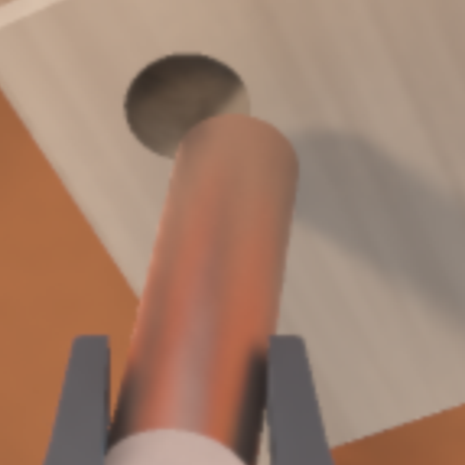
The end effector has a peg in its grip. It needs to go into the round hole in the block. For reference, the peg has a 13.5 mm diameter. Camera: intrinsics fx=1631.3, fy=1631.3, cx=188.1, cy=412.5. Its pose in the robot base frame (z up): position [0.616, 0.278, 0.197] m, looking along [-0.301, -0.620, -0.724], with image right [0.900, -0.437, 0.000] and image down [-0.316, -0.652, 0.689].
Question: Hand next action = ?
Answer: Swing the peg's rear end 7° right, pivoting on its tip. Shift the peg 5 mm left and 2 mm towards the camera. Then slide it straight in.

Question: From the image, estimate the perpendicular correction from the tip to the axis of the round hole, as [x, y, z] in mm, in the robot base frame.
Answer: [-3.9, 4.2, 0.0]

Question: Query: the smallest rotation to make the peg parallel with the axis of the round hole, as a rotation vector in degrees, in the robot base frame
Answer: [4, 7, 0]

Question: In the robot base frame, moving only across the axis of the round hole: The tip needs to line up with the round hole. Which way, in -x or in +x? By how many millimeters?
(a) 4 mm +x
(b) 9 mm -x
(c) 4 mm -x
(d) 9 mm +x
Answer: c

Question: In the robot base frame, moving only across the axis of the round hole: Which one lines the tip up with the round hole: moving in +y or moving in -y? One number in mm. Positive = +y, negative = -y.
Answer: 4
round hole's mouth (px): [187, 108]
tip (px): [237, 167]
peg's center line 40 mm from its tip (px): [188, 421]
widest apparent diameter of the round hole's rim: 126 px
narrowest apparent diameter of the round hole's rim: 107 px
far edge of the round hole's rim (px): [188, 160]
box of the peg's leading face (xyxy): [175, 114, 299, 218]
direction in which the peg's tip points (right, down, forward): [0.13, -0.68, 0.72]
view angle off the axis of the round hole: 33°
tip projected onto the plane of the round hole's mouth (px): [235, 124]
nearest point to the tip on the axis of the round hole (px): [187, 151]
